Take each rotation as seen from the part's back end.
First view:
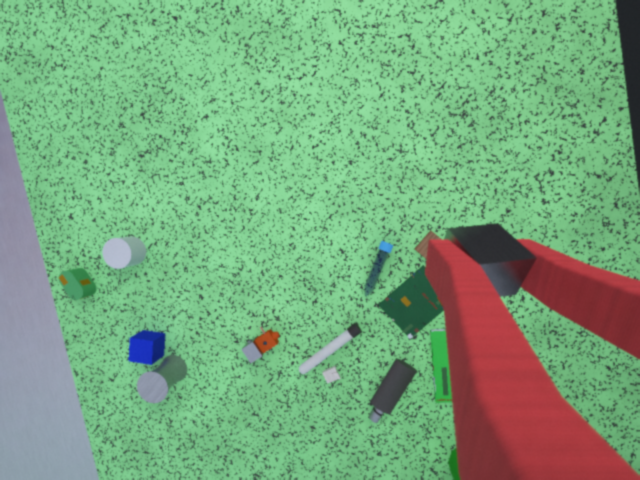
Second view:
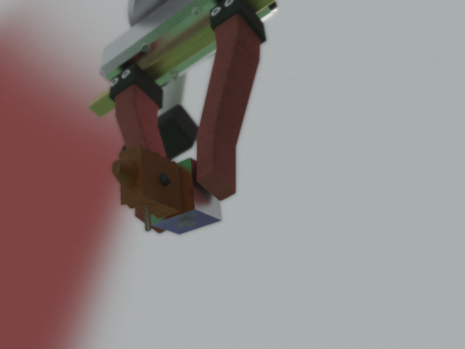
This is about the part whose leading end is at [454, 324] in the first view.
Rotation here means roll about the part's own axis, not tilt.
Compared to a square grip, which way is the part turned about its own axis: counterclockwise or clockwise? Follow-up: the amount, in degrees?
Counterclockwise, 8.9°
